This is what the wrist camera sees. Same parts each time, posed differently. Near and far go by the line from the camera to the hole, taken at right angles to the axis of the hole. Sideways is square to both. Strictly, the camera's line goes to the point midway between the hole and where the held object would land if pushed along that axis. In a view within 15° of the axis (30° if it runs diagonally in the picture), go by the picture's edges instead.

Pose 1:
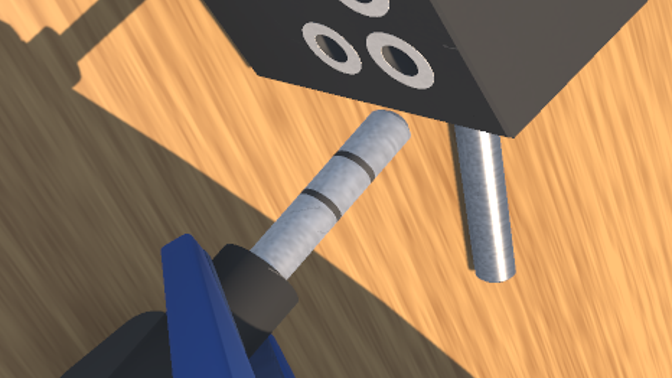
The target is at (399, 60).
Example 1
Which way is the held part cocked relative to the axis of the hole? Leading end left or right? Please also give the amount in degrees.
left, 2.7 degrees

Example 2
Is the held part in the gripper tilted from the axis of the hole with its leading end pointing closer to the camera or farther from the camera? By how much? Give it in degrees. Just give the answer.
farther, 5.9 degrees

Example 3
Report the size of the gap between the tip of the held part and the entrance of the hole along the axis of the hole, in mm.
10.8 mm

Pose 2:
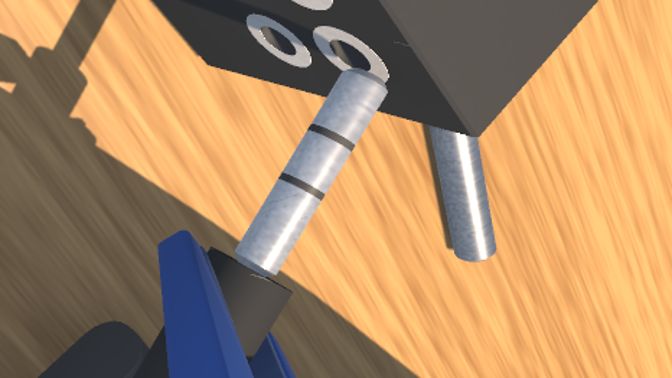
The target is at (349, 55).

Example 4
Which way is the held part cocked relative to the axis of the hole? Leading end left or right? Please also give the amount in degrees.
left, 10.0 degrees

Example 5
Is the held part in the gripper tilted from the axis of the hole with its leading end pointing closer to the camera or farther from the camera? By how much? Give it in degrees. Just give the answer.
closer, 8.9 degrees

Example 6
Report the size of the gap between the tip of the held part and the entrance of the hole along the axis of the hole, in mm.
2.1 mm

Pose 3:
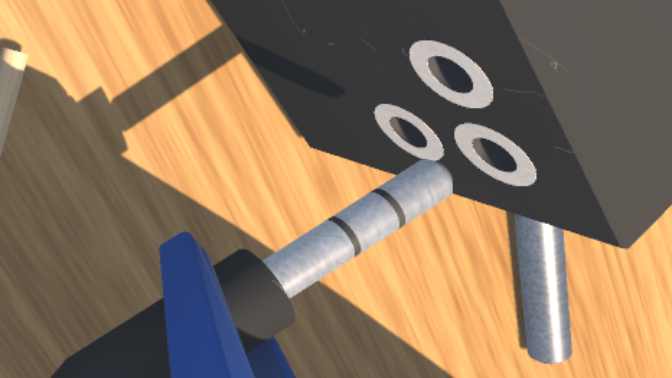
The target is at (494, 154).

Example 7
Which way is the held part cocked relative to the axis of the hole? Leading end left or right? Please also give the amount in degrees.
right, 11.5 degrees

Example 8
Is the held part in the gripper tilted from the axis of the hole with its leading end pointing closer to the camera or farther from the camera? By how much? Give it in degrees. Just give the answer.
farther, 6.7 degrees

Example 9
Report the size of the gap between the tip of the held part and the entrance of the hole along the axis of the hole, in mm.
5.0 mm

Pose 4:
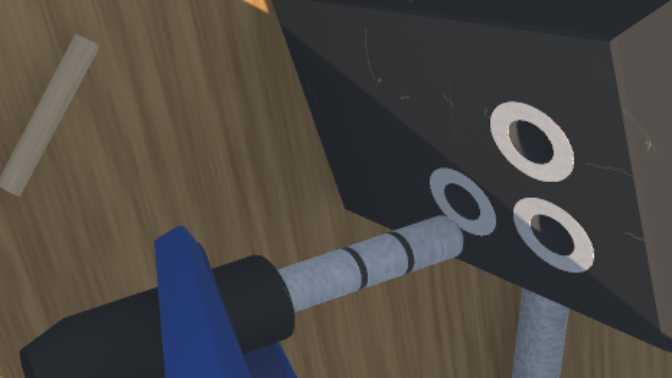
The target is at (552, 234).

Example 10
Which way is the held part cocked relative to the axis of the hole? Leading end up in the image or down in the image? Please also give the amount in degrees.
down, 12.9 degrees

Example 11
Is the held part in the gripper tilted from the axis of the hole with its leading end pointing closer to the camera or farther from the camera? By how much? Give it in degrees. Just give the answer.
farther, 9.3 degrees

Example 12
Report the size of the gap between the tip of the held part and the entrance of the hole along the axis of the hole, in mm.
6.1 mm

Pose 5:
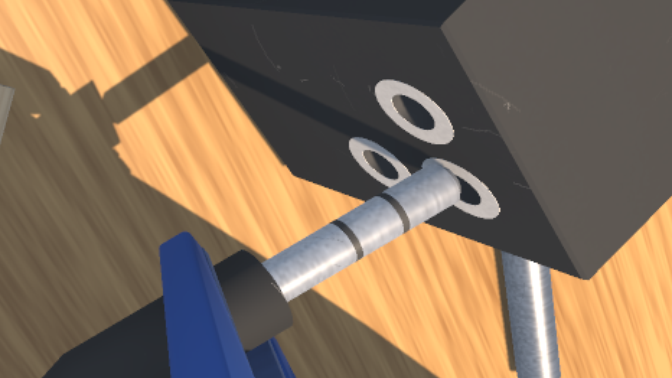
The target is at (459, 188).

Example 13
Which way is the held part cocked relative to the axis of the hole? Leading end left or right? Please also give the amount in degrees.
right, 13.7 degrees

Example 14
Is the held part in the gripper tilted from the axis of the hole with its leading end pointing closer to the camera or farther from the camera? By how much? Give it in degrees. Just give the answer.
farther, 4.9 degrees

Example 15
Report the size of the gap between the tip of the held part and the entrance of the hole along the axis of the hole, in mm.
0.7 mm

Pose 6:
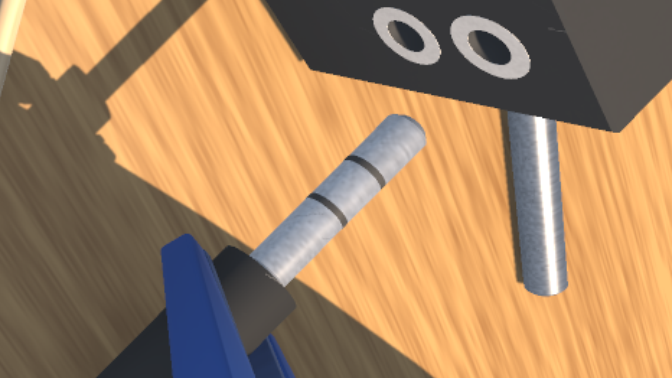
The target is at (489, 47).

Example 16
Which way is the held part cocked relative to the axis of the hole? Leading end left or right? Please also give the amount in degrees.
0.0 degrees

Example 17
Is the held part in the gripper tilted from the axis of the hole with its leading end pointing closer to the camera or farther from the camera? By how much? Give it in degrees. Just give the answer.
0.0 degrees

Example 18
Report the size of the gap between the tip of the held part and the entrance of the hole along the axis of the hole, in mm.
15.6 mm

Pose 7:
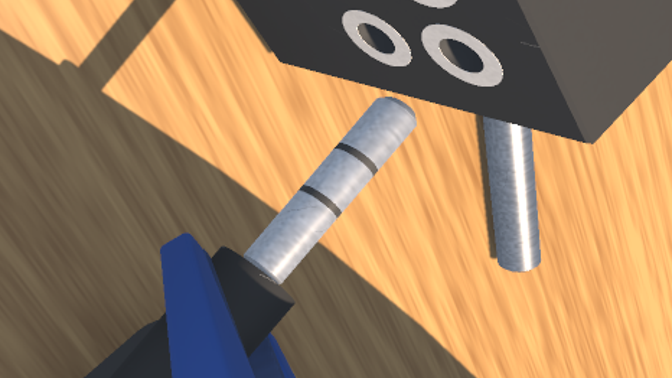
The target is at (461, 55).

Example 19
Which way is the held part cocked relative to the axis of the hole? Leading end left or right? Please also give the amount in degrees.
left, 2.5 degrees

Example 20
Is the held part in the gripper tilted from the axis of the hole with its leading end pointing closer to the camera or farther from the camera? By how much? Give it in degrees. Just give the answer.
closer, 3.0 degrees

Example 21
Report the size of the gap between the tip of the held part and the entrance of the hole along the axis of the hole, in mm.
10.1 mm

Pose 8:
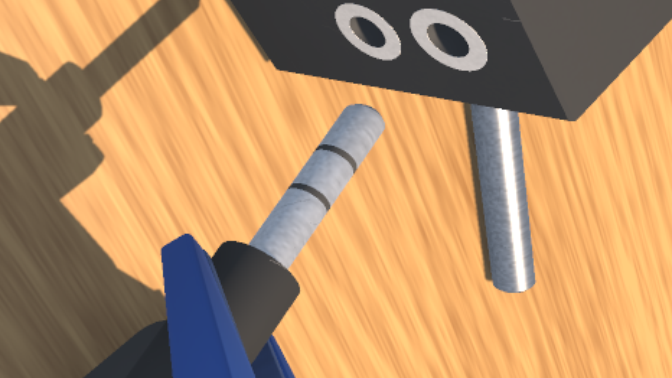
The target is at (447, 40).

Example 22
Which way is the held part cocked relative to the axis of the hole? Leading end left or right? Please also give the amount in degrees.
left, 7.6 degrees

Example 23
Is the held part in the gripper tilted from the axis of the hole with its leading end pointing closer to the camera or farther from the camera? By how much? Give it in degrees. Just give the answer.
farther, 9.2 degrees

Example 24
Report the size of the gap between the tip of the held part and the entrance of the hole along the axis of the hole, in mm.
13.1 mm
